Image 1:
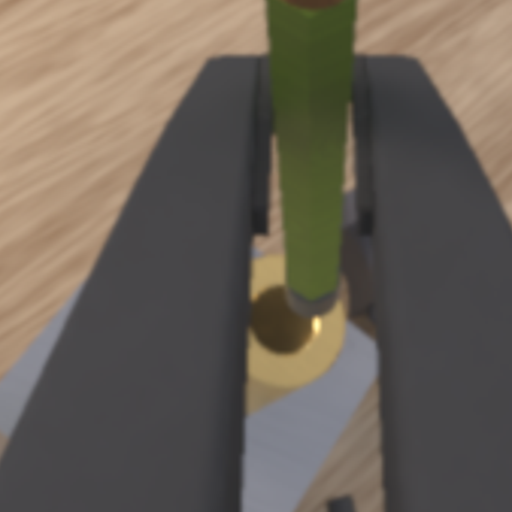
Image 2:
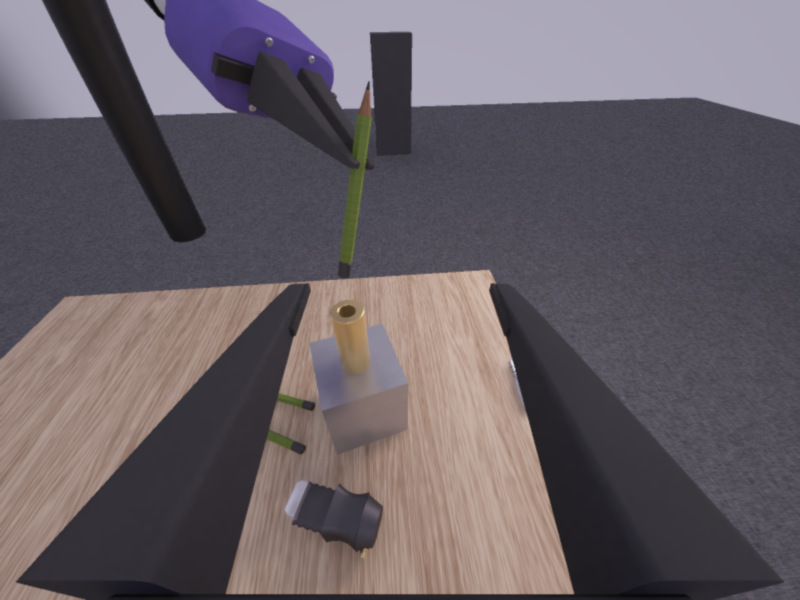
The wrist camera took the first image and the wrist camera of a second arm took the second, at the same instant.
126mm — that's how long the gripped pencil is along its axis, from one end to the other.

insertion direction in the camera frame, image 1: [-0.34, 0.40, 0.85]
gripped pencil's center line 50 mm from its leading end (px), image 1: [312, 196]
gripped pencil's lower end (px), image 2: [343, 276]
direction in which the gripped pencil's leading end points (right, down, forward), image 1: [0.00, 0.43, 0.90]
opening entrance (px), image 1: [283, 319]
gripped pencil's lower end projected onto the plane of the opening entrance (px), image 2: [348, 305]
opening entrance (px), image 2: [347, 310]
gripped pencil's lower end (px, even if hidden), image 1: [312, 293]
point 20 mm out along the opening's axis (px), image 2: [343, 292]
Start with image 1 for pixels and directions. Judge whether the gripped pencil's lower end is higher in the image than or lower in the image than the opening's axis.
lower
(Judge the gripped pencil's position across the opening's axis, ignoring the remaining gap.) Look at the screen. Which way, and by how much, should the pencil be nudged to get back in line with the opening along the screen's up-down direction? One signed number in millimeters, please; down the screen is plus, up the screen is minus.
-2.9 mm
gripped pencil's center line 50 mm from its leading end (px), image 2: [352, 210]
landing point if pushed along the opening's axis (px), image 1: [260, 331]
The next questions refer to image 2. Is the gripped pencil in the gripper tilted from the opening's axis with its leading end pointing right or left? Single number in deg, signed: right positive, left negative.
-15
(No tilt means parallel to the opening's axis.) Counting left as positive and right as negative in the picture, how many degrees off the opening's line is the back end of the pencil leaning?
-15°
